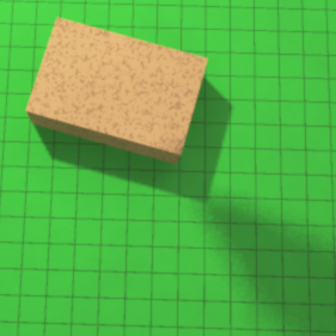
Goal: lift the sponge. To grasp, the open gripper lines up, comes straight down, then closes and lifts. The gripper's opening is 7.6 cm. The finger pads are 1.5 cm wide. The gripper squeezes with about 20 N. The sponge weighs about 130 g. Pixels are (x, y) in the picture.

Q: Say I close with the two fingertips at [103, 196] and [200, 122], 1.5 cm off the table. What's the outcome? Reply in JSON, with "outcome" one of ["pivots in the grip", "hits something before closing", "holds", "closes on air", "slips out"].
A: {"outcome": "hits something before closing"}
